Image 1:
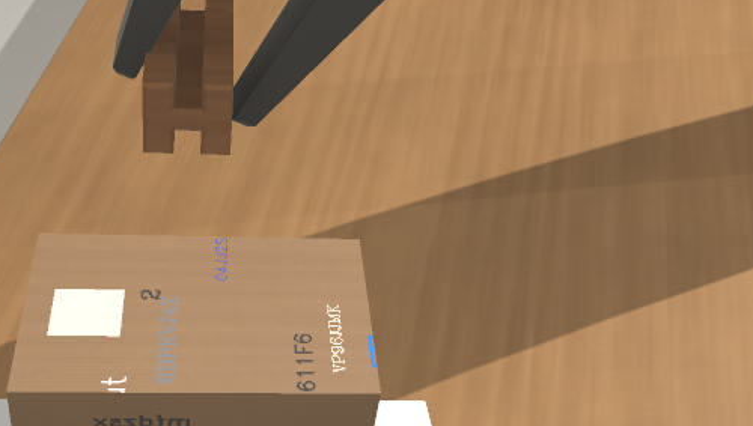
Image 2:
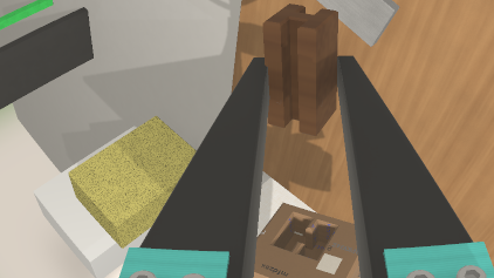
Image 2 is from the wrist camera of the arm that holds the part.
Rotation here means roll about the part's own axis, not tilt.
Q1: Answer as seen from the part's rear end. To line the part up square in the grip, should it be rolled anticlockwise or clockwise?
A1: Anticlockwise

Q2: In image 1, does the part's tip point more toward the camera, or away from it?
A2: Toward
